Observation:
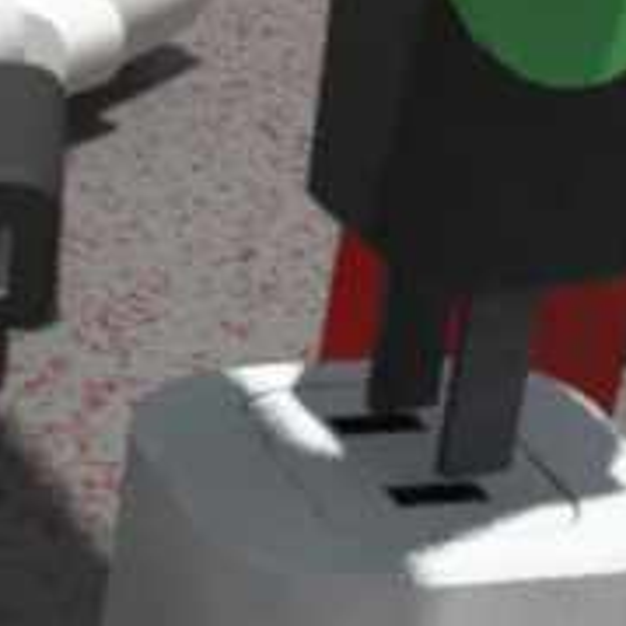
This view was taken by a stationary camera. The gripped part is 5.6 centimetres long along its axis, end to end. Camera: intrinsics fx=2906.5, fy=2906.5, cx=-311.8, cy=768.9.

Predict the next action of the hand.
Swing the gripped part's top 2° right, pivoting on its tip. Roll it 4° clockwise, as seen from its top. Move the gripped part 2 mm left and 2 mm to the near side. Then slide it straight in.
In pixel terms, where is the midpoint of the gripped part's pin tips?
(435, 440)
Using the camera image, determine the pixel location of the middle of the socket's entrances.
(406, 458)
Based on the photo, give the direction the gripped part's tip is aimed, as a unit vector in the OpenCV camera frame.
[0.00, 0.84, 0.54]
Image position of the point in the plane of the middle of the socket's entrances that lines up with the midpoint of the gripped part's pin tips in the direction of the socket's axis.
(432, 453)
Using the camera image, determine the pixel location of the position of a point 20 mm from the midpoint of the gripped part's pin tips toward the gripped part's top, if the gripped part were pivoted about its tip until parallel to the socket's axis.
(480, 221)
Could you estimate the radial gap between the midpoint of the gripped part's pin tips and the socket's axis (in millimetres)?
3 mm
